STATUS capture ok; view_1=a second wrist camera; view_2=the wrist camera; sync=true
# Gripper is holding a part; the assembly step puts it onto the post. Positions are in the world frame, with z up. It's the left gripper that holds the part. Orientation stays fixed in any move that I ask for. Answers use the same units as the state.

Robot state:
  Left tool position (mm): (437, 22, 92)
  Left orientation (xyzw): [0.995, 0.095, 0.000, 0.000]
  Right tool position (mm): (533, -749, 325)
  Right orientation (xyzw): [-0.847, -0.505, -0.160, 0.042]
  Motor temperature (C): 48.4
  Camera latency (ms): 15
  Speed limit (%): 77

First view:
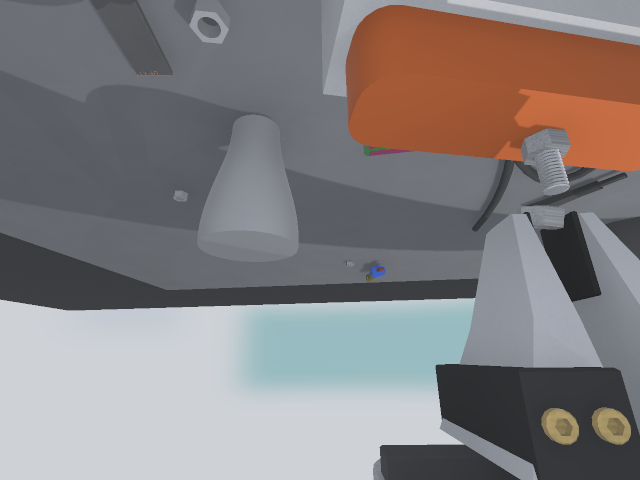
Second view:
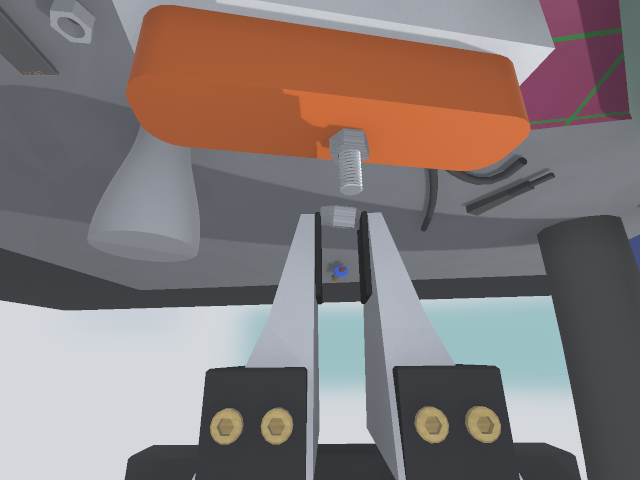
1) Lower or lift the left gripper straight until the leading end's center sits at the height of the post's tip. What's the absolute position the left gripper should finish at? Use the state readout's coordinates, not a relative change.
(437, 22, 89)

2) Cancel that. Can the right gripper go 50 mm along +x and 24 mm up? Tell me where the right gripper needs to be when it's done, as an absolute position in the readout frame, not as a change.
(583, -749, 349)
